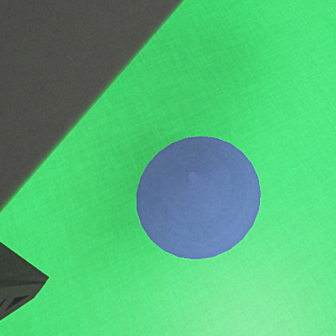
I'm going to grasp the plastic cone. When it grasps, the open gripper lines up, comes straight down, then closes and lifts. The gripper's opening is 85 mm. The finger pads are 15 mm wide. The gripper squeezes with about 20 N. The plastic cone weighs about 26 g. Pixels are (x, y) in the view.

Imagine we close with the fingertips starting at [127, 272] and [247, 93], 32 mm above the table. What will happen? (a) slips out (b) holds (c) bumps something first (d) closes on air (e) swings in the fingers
d
